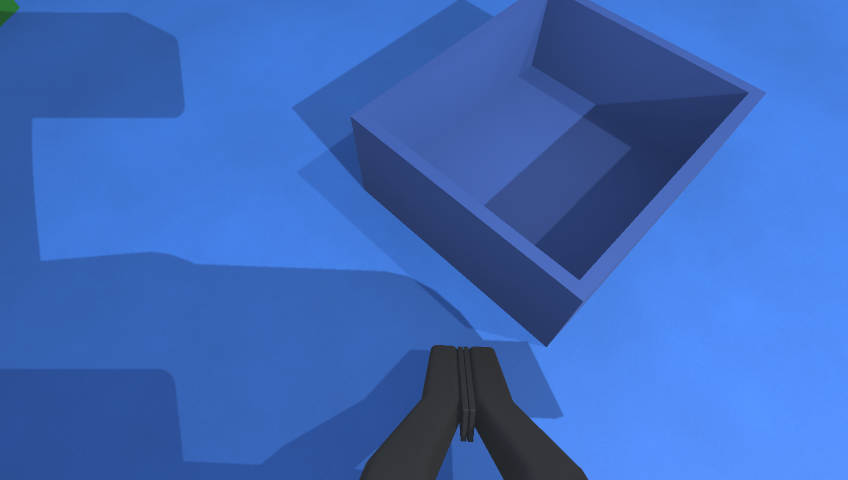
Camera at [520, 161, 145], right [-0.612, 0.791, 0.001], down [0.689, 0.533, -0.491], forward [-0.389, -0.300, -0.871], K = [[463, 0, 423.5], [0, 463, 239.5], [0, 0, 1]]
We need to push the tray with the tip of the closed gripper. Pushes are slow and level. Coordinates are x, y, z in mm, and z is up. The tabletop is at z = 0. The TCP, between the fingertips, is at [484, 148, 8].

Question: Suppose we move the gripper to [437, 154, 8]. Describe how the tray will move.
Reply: It slides, and turns counterclockwise by about 15° (seen from above).

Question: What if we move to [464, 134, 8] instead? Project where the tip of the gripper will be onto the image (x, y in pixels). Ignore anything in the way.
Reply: [464, 285]
